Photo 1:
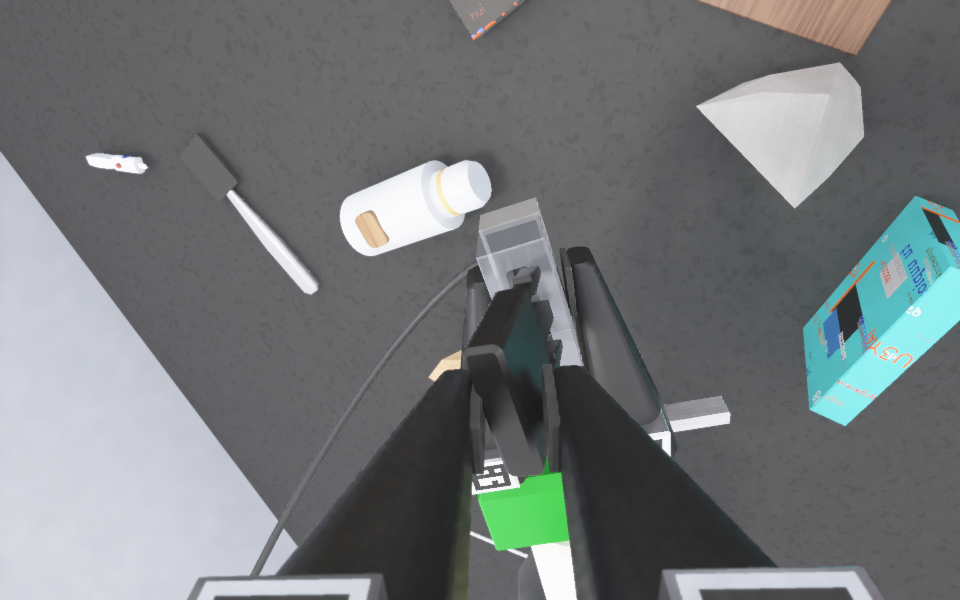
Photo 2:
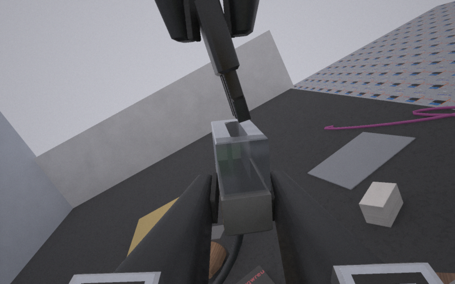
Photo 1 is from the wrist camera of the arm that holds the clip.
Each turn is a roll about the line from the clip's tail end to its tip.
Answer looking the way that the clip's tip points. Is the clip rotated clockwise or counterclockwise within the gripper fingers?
counterclockwise
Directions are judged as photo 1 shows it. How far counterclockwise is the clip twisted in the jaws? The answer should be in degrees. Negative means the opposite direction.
15
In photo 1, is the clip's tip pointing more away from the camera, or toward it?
away
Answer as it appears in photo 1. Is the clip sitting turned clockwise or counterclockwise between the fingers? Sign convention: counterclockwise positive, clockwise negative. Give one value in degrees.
15
